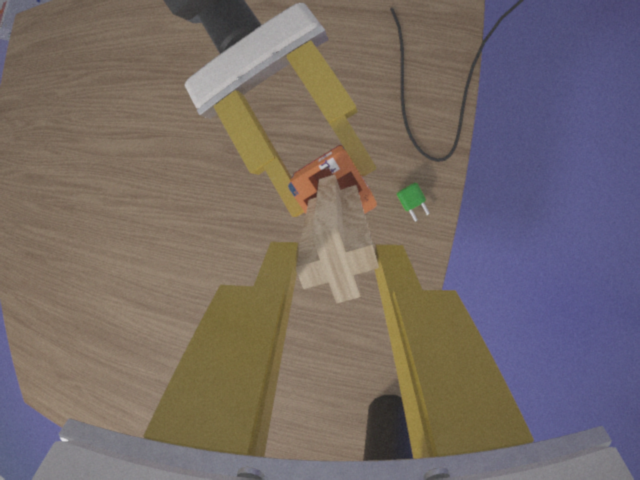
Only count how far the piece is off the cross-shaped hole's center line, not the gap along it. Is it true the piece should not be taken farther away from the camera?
Yes
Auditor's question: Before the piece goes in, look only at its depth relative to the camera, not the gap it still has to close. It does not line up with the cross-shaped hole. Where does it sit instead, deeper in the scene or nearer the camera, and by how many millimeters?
Deeper in the scene, 3.5 mm
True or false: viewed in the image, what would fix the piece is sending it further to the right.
False
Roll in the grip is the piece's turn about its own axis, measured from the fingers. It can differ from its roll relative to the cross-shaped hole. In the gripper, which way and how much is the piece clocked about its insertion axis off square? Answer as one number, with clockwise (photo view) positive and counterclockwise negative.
-19°
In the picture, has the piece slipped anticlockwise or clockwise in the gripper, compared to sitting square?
anticlockwise
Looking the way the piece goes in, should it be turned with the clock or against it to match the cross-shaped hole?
Against it
